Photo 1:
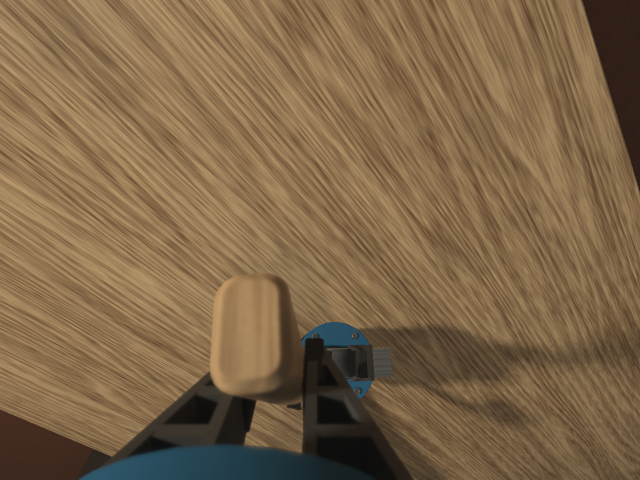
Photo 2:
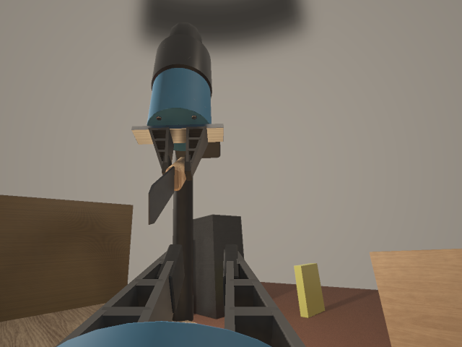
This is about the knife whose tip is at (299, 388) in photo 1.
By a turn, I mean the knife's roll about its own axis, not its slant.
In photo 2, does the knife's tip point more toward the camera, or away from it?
toward

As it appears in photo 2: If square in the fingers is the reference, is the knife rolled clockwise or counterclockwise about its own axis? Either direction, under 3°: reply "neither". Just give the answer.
clockwise
